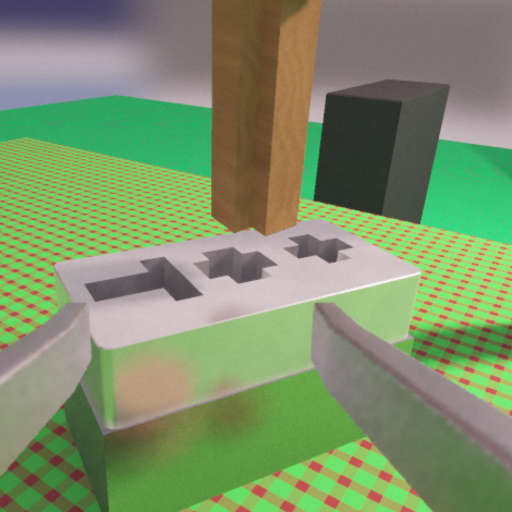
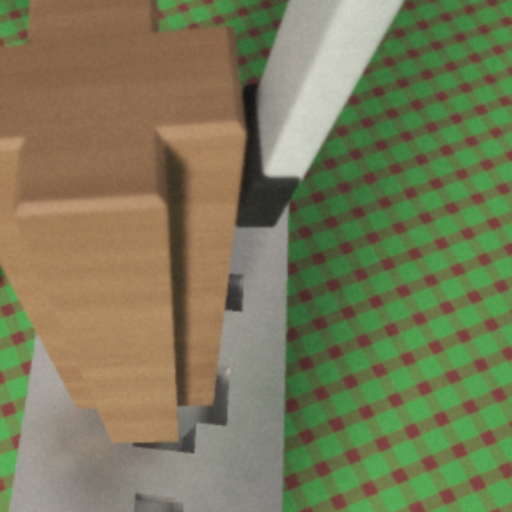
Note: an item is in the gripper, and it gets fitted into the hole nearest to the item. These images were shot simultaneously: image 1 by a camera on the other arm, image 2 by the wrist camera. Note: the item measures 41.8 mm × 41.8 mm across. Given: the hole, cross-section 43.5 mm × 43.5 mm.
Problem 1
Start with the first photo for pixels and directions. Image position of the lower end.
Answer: [255, 215]
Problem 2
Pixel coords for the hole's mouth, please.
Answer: [235, 264]
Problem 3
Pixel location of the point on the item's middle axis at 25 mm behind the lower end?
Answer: [257, 171]
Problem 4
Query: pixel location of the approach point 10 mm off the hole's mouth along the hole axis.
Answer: [236, 247]
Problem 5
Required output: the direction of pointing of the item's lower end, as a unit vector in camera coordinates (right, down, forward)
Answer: [0.01, 0.82, 0.57]
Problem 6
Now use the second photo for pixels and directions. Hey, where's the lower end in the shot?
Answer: [143, 377]
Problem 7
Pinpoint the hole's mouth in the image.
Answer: [168, 389]
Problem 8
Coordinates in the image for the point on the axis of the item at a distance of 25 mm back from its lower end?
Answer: [138, 347]
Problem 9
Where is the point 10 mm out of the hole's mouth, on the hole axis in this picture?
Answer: [171, 383]
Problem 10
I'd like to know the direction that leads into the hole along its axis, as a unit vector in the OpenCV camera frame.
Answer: [0.00, 0.33, 0.95]
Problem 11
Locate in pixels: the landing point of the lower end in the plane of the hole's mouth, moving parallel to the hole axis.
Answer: [138, 396]
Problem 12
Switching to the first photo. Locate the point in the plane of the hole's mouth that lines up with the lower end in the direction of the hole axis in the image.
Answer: [251, 270]
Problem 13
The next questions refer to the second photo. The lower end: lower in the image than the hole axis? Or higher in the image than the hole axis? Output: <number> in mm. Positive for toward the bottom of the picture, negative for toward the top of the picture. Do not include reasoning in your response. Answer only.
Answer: 2.8
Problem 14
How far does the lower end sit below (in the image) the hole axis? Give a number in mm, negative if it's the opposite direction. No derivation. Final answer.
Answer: 2.8
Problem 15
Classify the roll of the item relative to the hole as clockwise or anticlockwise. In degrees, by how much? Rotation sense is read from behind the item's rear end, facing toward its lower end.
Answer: 6° anticlockwise
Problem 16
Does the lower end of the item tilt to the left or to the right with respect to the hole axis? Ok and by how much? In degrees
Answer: 7° right
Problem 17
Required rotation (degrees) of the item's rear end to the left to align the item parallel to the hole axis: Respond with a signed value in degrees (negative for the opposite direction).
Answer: -7
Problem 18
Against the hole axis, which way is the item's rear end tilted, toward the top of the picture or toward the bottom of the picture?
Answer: Up
